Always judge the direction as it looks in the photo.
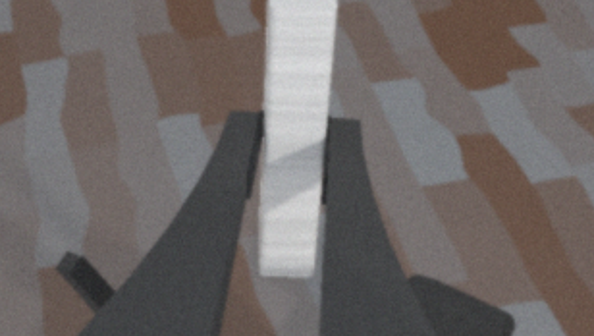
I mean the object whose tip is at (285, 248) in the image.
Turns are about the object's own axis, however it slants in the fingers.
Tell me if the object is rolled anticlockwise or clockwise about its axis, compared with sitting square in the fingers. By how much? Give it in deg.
6° anticlockwise
